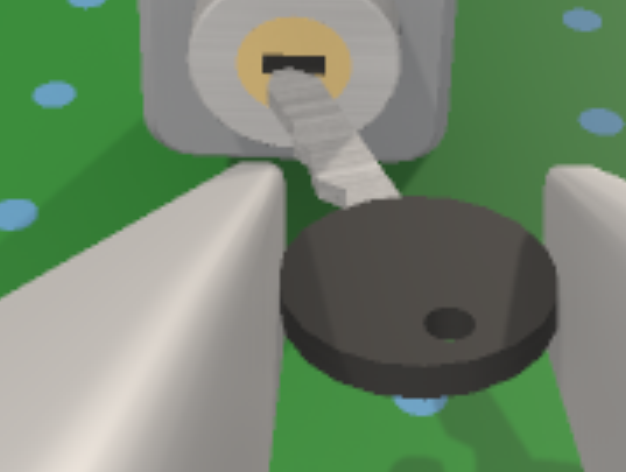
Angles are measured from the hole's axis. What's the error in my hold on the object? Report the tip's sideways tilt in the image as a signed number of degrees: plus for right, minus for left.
-19°
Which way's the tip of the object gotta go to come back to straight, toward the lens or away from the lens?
Toward
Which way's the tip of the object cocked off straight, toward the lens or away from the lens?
Away
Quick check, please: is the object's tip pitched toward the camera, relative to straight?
No
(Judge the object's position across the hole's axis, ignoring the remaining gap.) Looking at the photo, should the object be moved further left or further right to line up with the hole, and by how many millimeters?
Further right, 1 mm
